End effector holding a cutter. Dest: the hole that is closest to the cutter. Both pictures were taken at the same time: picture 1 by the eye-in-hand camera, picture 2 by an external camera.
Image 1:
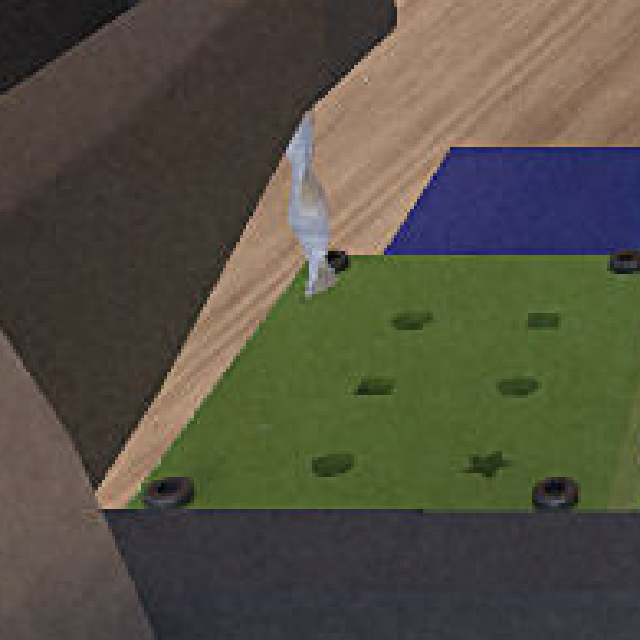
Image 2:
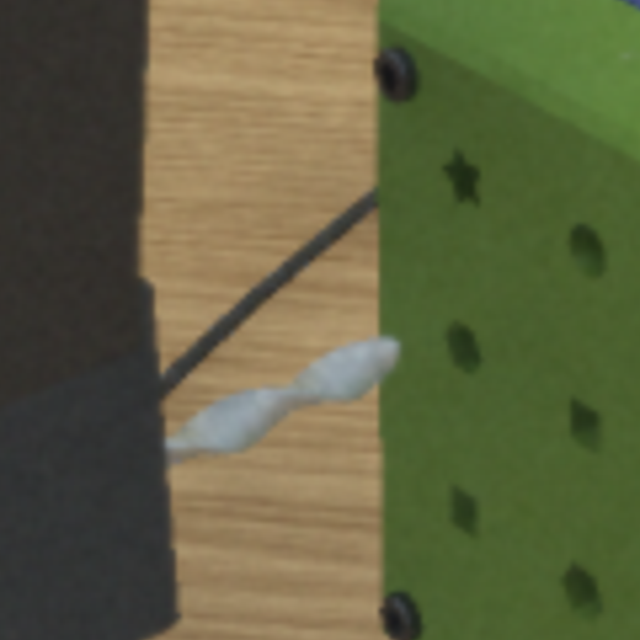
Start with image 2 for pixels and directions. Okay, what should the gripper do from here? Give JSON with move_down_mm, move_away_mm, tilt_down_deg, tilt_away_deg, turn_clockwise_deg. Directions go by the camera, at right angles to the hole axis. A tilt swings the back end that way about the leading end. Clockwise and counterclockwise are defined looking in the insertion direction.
{"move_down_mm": -2.0, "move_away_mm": -1.2, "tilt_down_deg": -2, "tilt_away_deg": 3, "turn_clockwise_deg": 0}
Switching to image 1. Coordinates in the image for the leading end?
[321, 286]
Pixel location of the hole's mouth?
[333, 463]
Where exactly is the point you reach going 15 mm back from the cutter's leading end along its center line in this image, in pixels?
[300, 163]
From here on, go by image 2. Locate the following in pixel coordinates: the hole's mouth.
[587, 251]
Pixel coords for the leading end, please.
[387, 356]
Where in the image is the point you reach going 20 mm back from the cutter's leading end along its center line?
[185, 446]
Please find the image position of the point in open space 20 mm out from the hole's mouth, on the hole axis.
[397, 325]
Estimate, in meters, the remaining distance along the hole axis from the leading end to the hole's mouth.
0.0212 m
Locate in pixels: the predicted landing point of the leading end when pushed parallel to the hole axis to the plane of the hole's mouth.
[588, 276]
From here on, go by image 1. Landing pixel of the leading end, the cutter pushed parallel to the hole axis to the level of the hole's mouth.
[338, 452]
